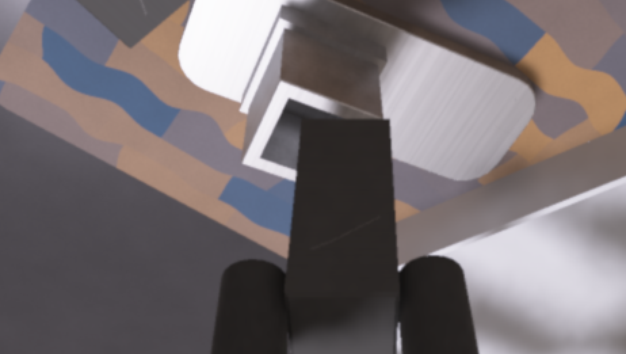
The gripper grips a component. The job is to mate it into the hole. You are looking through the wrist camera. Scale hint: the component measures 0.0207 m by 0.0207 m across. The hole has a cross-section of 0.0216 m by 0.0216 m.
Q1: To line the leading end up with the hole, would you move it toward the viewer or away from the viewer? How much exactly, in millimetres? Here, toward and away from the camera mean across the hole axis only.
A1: 10 mm away
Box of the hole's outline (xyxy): [259, 97, 363, 182]
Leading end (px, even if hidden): (346, 152)

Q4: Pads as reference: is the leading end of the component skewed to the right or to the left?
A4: Right

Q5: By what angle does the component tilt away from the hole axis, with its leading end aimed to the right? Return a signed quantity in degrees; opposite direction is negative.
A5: +2
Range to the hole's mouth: 20.4 cm
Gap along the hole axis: 18 mm
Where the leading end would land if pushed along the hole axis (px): (344, 110)

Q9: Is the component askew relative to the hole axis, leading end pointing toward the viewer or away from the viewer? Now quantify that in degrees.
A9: 1° away

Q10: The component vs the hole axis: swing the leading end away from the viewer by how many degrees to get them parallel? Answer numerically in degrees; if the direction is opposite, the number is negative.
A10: -1
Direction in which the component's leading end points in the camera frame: [0.02, -0.67, 0.74]
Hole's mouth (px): (310, 142)
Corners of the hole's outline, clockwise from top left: (288, 97), (363, 125), (330, 182), (259, 158)
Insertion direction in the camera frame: [-0.01, -0.68, 0.73]

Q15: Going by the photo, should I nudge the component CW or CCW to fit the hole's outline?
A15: Nudge it 26° CW.

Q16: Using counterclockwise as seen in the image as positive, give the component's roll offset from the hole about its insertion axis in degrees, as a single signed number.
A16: 26
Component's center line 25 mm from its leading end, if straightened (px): (348, 221)
